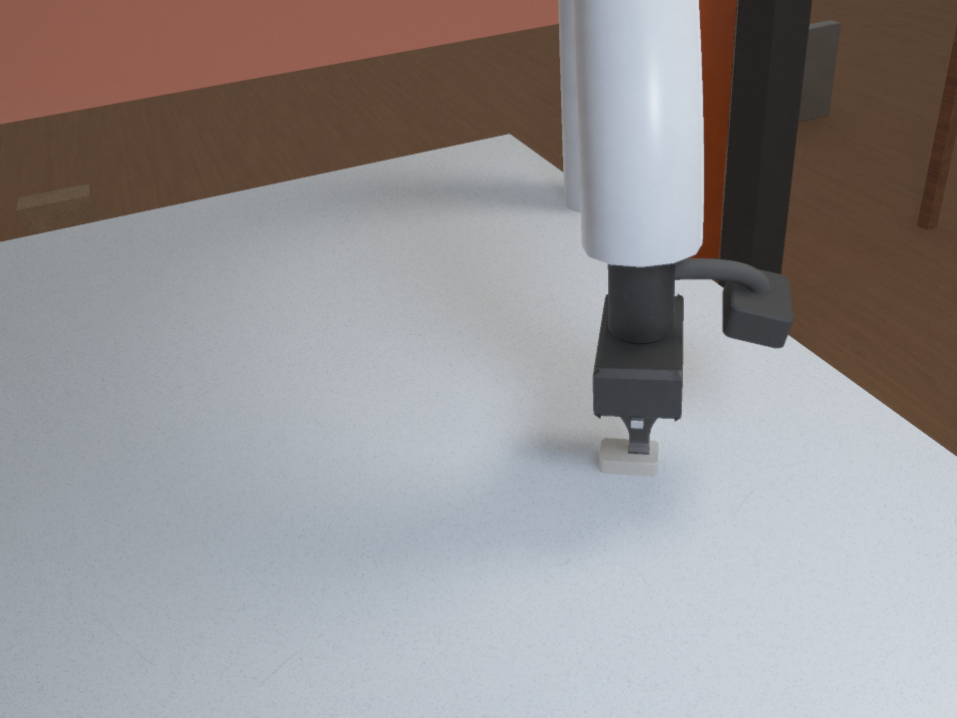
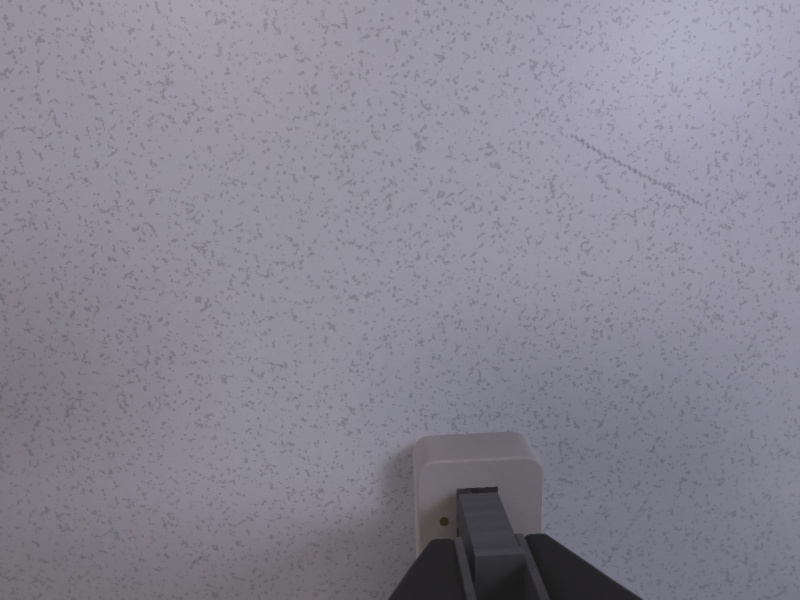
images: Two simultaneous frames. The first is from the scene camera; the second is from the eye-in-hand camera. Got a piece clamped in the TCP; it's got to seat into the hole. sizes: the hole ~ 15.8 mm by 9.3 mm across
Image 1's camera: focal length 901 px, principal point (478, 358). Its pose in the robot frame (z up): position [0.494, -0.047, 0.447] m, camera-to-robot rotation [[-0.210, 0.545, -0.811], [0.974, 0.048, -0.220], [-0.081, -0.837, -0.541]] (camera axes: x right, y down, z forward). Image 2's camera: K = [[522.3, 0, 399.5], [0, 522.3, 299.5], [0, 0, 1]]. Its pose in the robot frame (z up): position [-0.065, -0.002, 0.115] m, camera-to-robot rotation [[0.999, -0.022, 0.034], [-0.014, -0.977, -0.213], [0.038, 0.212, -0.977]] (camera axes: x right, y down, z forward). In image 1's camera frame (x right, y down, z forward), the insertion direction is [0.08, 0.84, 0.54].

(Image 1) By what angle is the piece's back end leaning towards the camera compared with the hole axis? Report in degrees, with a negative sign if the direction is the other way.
0

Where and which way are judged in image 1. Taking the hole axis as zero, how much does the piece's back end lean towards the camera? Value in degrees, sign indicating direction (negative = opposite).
0
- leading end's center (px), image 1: (639, 448)
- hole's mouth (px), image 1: (639, 450)
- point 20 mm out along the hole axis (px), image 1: (639, 429)
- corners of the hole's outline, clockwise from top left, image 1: (628, 445), (649, 447), (649, 454), (628, 453)
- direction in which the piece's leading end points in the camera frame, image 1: [0.08, 0.83, 0.55]
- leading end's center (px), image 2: (478, 523)
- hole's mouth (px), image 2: (477, 519)
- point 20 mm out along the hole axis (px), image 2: (496, 586)
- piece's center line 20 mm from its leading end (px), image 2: (499, 591)
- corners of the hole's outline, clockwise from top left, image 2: (456, 488), (498, 486), (497, 549), (456, 551)
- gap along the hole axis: 1.5 mm
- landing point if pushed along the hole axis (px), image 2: (476, 518)
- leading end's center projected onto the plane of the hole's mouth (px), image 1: (639, 450)
